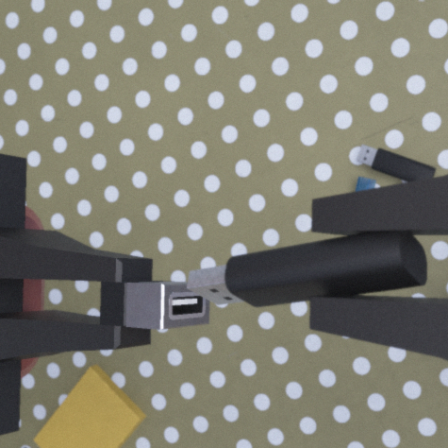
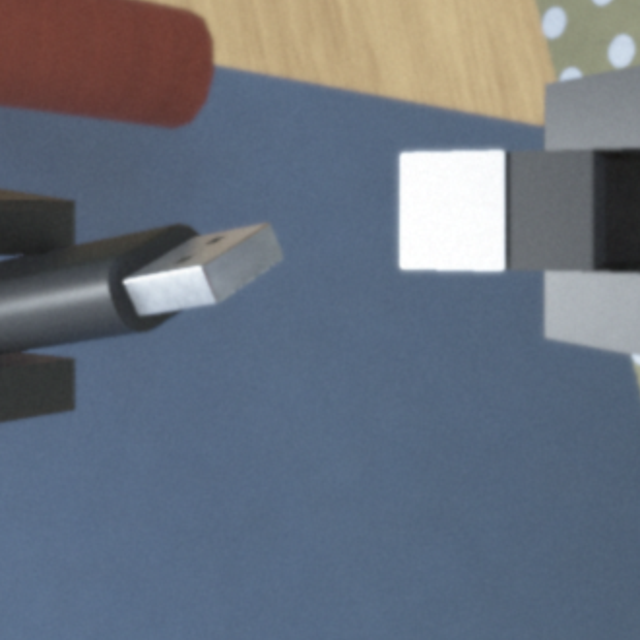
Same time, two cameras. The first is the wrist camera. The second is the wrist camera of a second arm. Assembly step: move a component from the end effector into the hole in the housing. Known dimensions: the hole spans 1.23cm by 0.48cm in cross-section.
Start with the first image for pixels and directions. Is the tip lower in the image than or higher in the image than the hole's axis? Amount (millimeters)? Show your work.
Tip at (203, 288), hole at (187, 305)
Gap along the axis ≈ 17.2 mm
Pushed straight in, it lands at (150, 286)
Its miss has a component of 17.0 px toward the top of the picture
Scale that way ≈ 3.8 px/mm
Offset = 17.0 / 3.8 = 4.5 mm
Answer: Higher, 4.5 mm
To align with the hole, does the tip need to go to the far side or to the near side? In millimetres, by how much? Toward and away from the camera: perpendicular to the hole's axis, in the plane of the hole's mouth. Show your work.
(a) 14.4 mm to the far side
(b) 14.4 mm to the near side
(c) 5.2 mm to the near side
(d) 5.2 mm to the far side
The first image: tip at (203, 288), hole at (187, 305)
The second image: tip at (245, 261), hole at (450, 210)
Let g be the gap along the axis, d the offset away from the first image's camera, and s the offset downward in the first image
s ≈ -4.5 mm
In the first image it looks 3.4 mm out along the axis: 0.75 g + 0.66 d + 0.01 s = 3.4
In the second image it looks 22.2 mm out along the axis: 0.83 g - 0.56 d + 0.04 s = 22.2
Solving: g = 17.3 mm, d = -14.4 mm
Answer: a
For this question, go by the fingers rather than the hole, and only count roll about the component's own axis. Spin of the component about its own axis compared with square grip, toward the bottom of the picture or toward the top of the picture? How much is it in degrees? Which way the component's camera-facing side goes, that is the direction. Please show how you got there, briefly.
Across its tip, its midline runs from (202, 297) to (205, 279)
Square in the fingers, that would run from (204, 297) to (202, 279)
So it's rolled about 22° toward the top of the picture
Answer: Up, 22 degrees
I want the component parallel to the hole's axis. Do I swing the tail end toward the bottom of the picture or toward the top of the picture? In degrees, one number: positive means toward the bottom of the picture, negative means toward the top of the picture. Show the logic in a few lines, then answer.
Tip at (203, 288)
50 mm back along its center line: (395, 259)
If it were straight, that would be at (397, 297)
The difference has a component of 38.0 px toward the top of the picture
At about 4.94 px/mm, that's 38.0 / 4.94 = 7.7 mm
Its tail end leans asin(7.7 / 50) = 9° that way, so its tip points toward the bottom of the picture
Answer: 9
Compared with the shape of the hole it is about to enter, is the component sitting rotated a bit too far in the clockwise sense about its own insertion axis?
Yes
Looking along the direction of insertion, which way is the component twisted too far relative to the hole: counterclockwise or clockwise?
clockwise
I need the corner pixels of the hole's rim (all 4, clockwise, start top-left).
(172, 297), (202, 295), (202, 312), (171, 315)
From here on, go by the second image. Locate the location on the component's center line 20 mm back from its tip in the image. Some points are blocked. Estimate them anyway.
(118, 284)
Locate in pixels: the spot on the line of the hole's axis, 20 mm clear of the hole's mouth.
(311, 210)
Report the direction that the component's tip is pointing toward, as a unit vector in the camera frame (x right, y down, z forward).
[0.87, -0.15, -0.46]
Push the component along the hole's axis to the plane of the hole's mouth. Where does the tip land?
(372, 264)
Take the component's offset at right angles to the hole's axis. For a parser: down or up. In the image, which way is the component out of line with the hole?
down
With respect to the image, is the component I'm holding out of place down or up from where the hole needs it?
down
